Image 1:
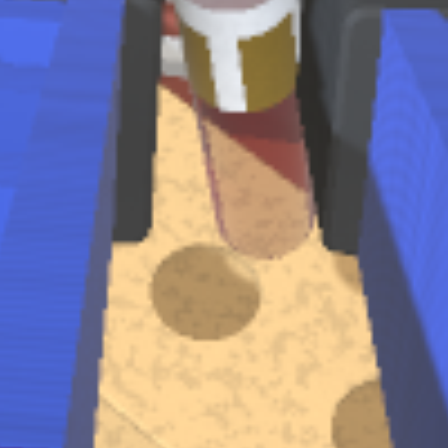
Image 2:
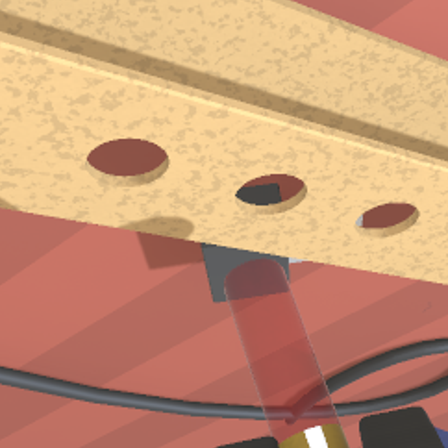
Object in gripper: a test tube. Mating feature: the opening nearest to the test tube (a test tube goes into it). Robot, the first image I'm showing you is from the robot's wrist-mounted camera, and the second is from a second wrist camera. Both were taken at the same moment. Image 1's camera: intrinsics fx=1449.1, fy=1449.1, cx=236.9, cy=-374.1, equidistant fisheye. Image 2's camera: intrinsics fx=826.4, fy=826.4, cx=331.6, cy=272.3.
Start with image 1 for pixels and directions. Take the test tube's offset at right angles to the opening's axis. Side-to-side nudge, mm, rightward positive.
-4.7 mm
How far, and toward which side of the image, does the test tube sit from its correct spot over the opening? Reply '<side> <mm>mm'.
right 4.7mm
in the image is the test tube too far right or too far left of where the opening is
too far right
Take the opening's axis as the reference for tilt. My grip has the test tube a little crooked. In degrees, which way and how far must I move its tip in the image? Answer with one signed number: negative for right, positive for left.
9°
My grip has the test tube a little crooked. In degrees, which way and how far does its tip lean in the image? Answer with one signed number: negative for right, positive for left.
-9°
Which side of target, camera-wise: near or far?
Far.
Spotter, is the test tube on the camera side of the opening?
No
